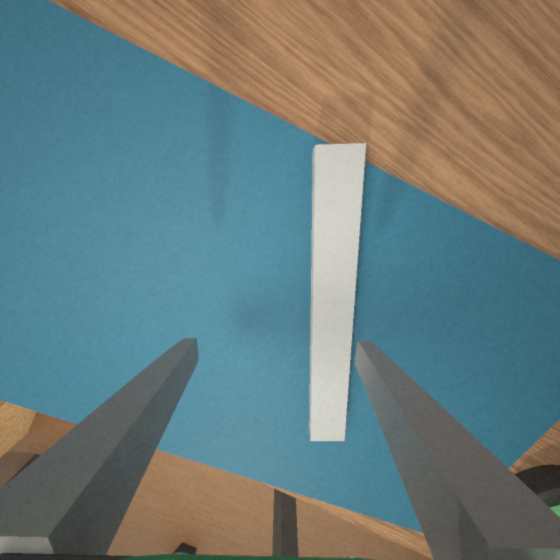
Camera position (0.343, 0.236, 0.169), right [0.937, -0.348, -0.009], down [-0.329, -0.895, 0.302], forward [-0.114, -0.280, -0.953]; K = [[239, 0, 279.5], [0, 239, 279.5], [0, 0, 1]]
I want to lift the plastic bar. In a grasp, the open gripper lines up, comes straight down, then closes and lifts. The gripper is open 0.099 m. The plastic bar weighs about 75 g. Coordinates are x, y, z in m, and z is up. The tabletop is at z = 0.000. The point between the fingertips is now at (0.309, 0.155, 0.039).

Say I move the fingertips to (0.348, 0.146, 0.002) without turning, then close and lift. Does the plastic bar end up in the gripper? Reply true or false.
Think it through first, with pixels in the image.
Open fingertips: (264, 315) and (393, 318)
Their height above the table: 0.002 m
Way in: clear.
The fingers overlap it by 0.010 m from their tips.
Width at the pads: 0.029 m
Once gripped, the pads press on it head-on.
Weight: about 75 g
Center of mass: (331, 318), 0.001 m horizontally from the middle of where it's gripped
The pads can hold that.
Answer: true
